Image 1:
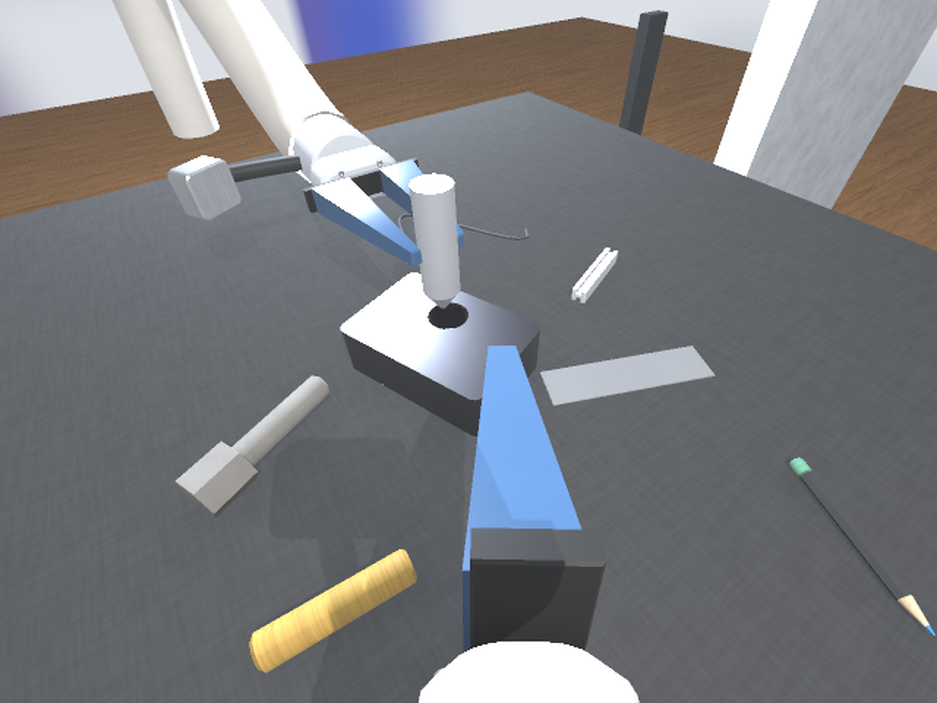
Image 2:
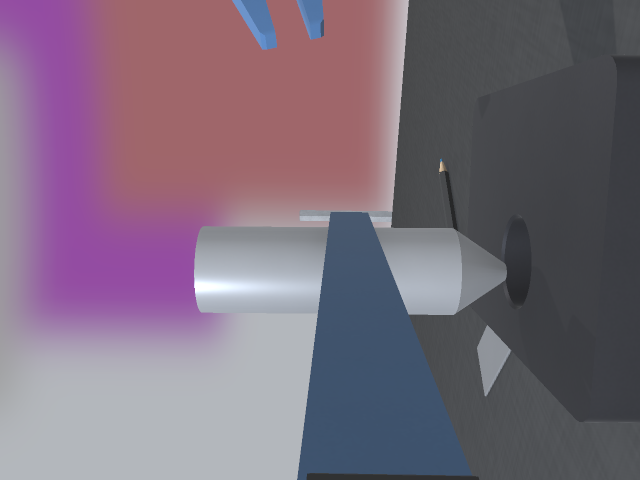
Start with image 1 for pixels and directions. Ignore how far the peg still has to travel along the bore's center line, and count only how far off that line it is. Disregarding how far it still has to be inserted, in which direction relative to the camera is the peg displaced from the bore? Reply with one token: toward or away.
away
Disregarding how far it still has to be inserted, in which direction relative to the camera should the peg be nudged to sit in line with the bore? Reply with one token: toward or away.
toward
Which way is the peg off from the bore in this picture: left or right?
left
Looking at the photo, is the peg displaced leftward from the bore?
Yes
